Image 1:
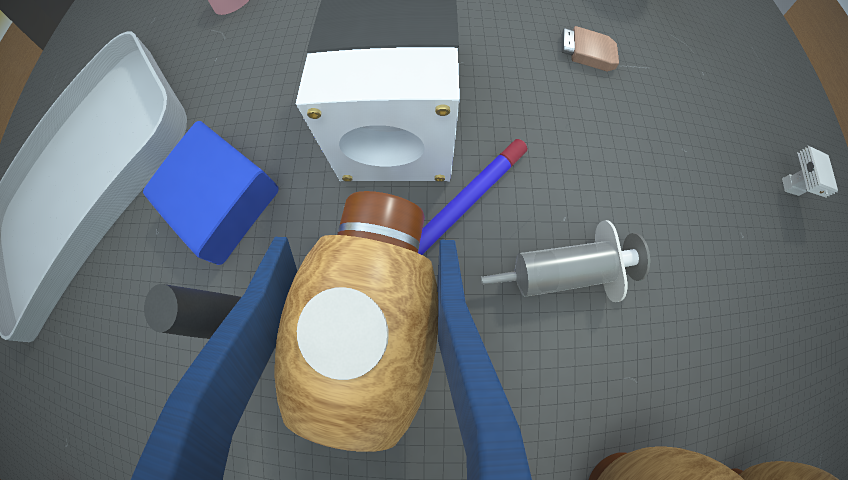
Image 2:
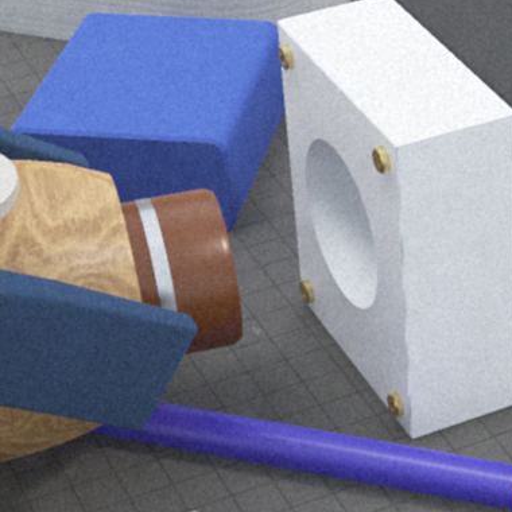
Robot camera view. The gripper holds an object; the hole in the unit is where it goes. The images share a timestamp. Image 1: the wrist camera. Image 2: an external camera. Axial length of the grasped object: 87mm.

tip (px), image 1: (385, 206)
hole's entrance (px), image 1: (381, 147)
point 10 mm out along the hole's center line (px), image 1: (380, 169)
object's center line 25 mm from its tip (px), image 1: (372, 268)
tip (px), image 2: (225, 265)
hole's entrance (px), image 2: (340, 224)
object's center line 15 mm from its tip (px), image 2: (150, 280)
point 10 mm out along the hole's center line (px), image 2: (295, 237)
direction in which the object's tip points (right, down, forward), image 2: [0.95, -0.20, 0.24]
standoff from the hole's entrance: 26 mm
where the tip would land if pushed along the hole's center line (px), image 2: (346, 230)
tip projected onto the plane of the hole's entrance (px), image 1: (389, 147)
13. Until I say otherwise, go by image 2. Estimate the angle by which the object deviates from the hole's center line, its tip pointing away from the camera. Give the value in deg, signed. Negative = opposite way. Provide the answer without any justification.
-8
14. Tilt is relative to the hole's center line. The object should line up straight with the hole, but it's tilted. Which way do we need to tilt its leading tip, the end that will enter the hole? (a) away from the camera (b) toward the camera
a
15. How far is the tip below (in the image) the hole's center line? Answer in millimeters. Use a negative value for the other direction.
2
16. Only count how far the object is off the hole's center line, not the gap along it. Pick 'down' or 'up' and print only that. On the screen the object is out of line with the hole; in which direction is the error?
down
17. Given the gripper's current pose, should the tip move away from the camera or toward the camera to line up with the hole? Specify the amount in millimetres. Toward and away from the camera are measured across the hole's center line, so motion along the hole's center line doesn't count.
3 mm away
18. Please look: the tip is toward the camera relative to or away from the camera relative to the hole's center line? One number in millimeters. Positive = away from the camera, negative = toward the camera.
-3
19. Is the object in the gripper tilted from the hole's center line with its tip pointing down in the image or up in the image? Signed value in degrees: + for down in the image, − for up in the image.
5
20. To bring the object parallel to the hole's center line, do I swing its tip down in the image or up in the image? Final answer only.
up
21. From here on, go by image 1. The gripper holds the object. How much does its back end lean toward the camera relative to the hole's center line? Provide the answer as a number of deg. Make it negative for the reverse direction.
-1
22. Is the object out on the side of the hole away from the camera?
No
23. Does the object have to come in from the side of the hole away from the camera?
No
